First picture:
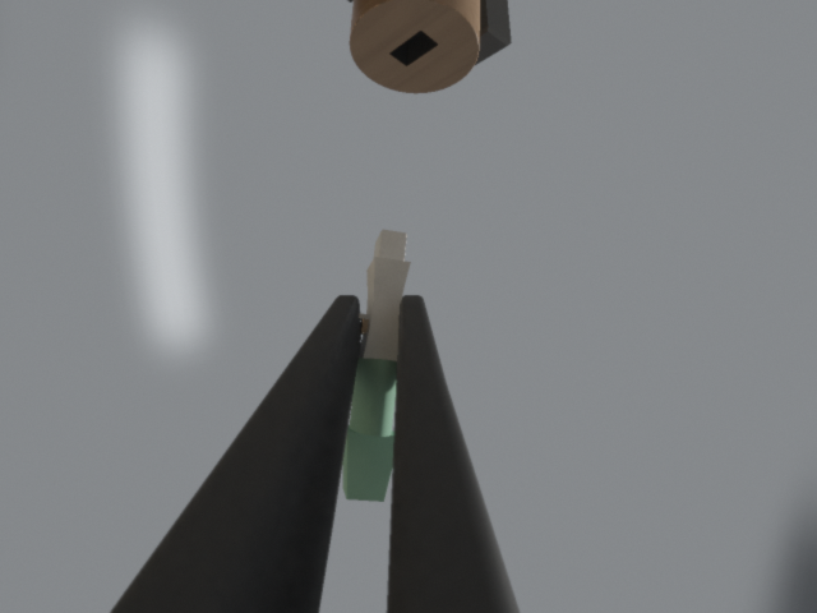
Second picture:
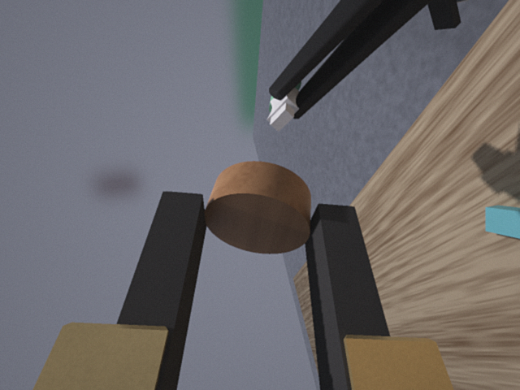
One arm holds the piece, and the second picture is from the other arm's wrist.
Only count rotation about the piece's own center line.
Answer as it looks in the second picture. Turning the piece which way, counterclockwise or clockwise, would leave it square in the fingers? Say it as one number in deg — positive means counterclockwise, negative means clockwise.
-10.9
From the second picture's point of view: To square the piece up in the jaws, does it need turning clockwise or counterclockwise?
Clockwise
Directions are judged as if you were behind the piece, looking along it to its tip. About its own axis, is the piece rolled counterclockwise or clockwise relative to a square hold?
Clockwise
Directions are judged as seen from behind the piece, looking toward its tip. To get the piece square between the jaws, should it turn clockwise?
No
